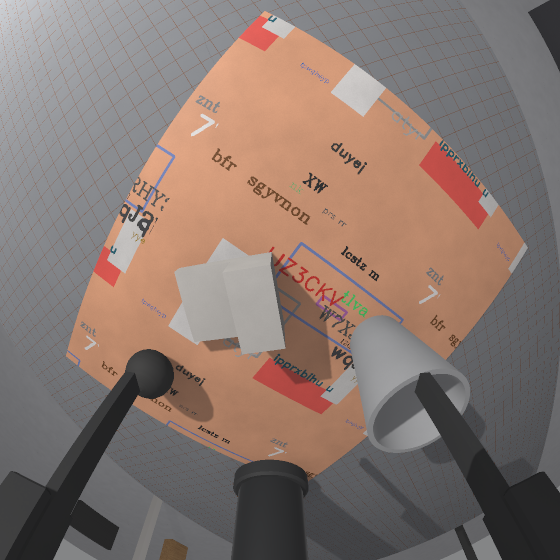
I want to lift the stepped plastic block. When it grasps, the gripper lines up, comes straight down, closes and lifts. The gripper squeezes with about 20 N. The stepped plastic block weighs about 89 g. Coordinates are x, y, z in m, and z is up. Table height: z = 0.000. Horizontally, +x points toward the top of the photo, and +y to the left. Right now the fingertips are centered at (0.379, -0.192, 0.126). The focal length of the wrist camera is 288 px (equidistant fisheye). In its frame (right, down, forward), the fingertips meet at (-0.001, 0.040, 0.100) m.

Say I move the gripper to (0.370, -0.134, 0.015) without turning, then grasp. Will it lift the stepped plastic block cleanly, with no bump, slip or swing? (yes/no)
no

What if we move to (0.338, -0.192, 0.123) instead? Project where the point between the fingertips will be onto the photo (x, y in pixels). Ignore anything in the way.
(277, 453)

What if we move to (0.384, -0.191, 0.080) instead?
(275, 323)

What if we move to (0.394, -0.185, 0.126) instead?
(258, 354)

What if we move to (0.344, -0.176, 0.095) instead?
(246, 405)

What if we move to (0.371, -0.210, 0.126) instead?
(325, 403)

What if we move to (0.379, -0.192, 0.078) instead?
(277, 330)

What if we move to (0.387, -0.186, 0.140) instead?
(259, 399)

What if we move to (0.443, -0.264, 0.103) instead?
(451, 212)
